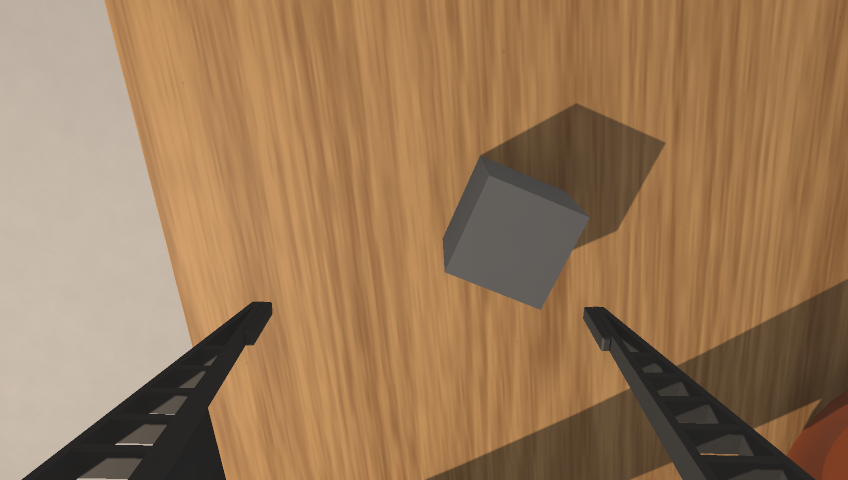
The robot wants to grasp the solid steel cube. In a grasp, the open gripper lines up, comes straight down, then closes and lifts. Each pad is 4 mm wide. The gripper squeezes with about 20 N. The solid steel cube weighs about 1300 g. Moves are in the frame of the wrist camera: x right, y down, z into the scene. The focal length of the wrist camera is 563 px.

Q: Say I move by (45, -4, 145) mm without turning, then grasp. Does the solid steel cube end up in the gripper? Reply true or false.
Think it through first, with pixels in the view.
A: Open fingertips: (424, 268) and (590, 271)
Their height above the table: 33 mm
Way in: clear.
The fingers overlap it by 22 mm from their tips.
They meet a corner or a slope.
That's too steep for friction to hold.
Answer: false

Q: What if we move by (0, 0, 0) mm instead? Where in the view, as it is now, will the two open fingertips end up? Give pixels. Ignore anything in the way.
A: (272, 308) and (583, 313)

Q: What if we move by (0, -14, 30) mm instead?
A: (295, 256) and (558, 260)

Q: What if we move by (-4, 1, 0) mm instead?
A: (259, 311) and (569, 316)

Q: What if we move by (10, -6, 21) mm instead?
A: (319, 283) and (595, 287)
